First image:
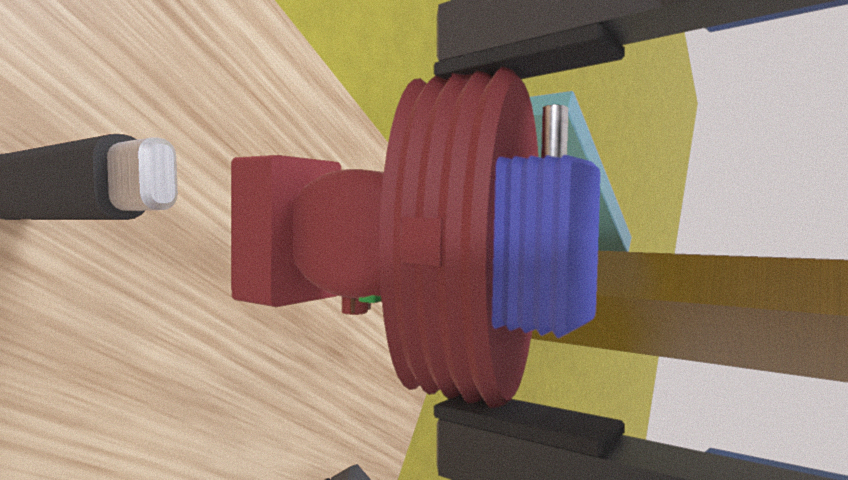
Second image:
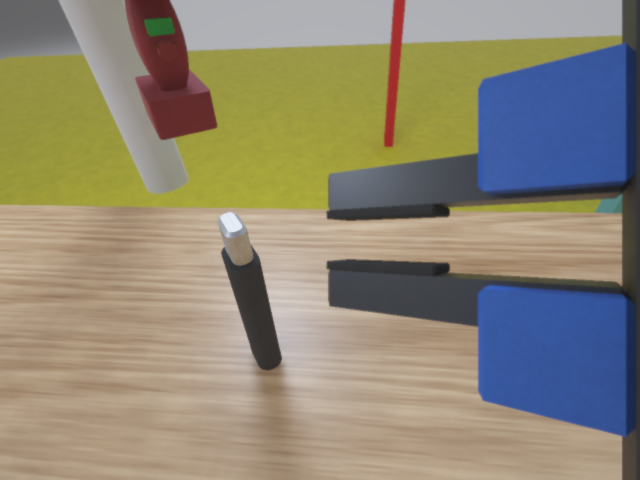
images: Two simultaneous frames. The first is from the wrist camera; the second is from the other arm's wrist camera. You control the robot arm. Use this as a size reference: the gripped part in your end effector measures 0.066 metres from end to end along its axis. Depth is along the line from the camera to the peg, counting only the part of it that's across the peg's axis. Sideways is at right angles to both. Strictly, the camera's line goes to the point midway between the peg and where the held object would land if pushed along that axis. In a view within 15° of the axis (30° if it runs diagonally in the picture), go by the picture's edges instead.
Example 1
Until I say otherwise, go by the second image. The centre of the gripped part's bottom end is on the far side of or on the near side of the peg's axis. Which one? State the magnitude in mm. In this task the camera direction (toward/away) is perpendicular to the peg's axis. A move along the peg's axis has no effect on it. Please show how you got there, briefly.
The second image: leading end at (180, 119), peg at (230, 221)
The first image: leading end at (268, 228), peg at (162, 173)
Let g be the gap along the axis, d the offset away from the second image's camera, and s the offset to the right in the second image
s ≈ -7.7 mm
In the second image it looks 38.1 mm out along the axis: 0.82 g + 0.58 d + 0.02 s = 38.1
In the first image it looks 13.0 mm across the axis (down is positive): -0.96 d + 0.28 s = 13.0
Solving: g = 57.8 mm, d = -15.8 mm
Answer: Near side, 15.8 mm
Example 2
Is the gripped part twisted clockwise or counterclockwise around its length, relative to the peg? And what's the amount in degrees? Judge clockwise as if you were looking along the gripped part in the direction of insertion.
Clockwise, 1°
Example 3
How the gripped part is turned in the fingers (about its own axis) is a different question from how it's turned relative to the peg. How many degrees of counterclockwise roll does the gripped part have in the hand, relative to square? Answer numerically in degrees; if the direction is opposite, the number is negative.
2
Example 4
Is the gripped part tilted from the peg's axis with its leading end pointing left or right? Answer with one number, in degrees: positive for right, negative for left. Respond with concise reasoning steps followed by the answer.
Leading end at (180, 119)
30 mm back along its center line: (152, 18)
If it were straight, that would be at (149, 18)
The difference has a component of 3.0 px right
At about 3.65 px/mm, that's 3.0 / 3.65 = 0.8 mm
Its rear end leans asin(0.8 / 30) = 2° that way, so its leading end points left
Answer: -2
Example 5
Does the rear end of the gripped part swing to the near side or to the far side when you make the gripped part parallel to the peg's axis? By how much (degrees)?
Far side, 1°
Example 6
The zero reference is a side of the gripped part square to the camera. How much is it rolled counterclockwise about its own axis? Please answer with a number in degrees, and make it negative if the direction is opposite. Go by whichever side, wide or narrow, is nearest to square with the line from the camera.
7
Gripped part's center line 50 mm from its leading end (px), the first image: (482, 239)
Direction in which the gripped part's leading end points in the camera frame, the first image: [-0.83, -0.05, 0.56]
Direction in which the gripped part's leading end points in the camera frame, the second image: [0.02, 0.75, 0.66]
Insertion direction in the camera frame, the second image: [0.05, 0.76, 0.65]
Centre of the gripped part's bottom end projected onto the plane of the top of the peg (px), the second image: (220, 245)
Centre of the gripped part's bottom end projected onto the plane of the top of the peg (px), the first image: (128, 226)
